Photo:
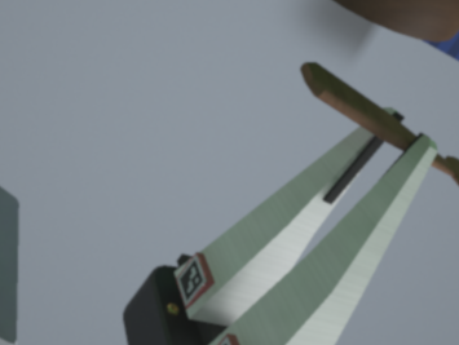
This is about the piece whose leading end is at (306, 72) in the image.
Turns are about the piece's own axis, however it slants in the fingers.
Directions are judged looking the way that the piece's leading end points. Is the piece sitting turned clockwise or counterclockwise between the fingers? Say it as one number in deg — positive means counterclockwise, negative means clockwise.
15

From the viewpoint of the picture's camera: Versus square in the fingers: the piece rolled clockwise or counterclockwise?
Clockwise

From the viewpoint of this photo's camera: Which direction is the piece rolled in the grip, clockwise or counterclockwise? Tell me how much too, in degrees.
15 degrees clockwise

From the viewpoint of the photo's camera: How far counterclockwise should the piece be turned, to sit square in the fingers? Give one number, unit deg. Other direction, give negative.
15
